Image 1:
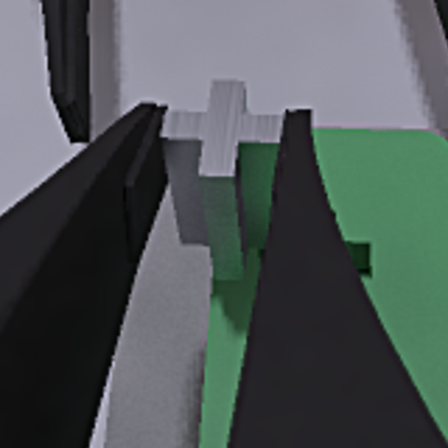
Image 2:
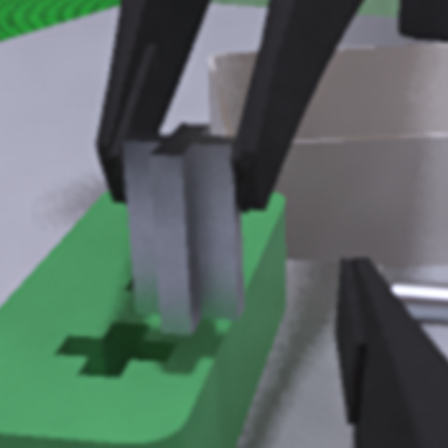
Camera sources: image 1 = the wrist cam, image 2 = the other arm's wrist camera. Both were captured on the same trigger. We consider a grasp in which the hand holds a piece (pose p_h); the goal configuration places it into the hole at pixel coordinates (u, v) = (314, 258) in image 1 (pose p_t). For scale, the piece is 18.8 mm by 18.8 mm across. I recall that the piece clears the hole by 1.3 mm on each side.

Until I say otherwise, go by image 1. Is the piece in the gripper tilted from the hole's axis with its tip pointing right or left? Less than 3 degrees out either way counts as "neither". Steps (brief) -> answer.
Tip at (234,234)
30 mm back along its center line: (223,134)
If it were straight, that would be at (222,134)
The difference has a component of 0.4 px right
At about 6.34 px/mm, that's 0.4 / 6.34 = 0.1 mm
Its tail end leans asin(0.1 / 30) = 0° that way
So: neither
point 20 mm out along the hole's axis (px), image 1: (314,200)
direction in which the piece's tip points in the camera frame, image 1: [-0.05, 0.59, 0.81]
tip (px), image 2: (190,310)
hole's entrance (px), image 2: (116,348)
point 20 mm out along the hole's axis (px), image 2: (107,249)
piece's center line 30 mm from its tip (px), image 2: (181,150)
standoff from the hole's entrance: 8.6 mm
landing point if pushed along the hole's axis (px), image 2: (192,352)
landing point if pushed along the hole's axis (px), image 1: (237,258)
